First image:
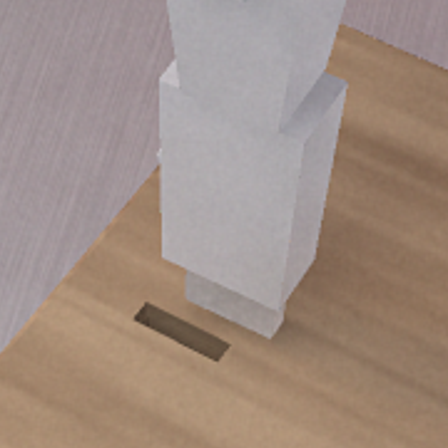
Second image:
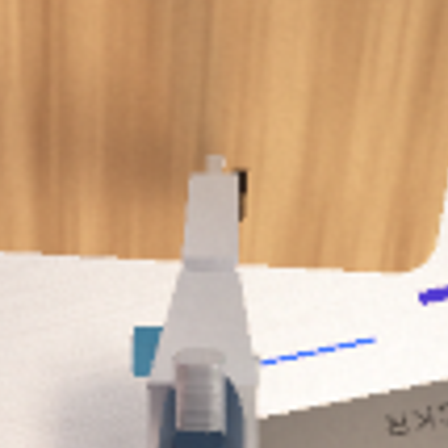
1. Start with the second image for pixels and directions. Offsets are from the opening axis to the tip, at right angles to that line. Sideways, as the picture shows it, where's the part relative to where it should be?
Too far left
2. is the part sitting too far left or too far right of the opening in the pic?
too far left
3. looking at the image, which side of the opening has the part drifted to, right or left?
left
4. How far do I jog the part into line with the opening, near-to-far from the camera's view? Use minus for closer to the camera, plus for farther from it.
+3.1 mm
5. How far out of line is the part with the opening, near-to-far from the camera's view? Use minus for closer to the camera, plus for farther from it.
-3.1 mm
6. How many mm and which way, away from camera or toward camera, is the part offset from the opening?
3.1 mm toward the camera.
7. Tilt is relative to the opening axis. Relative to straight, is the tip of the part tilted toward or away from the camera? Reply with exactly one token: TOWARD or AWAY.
AWAY
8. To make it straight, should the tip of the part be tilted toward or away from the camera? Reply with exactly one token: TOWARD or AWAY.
TOWARD
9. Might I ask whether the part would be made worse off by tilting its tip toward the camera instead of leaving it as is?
No
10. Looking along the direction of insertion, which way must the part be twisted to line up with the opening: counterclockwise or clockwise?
clockwise
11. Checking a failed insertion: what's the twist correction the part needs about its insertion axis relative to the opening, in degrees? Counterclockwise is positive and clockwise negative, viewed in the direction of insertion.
-3°
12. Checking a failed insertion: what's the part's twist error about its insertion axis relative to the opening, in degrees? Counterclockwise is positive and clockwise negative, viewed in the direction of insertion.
3°
